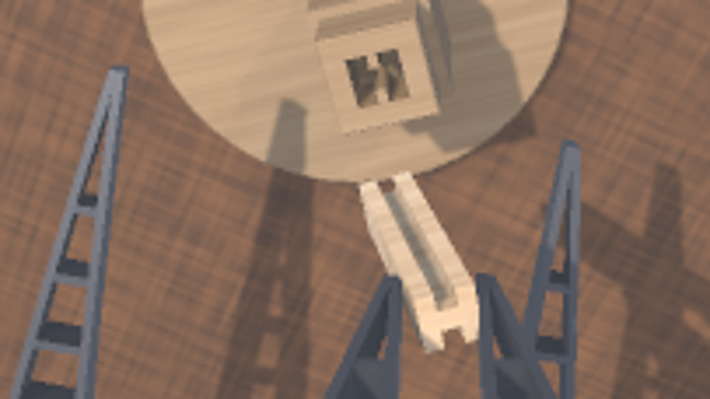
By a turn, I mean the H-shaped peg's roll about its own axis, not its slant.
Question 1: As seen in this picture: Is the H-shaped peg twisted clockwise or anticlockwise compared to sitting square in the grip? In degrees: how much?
anticlockwise, 10°
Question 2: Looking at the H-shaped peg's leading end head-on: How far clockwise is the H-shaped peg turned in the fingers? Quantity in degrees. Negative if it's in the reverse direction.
10
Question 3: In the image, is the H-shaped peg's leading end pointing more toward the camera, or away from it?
away
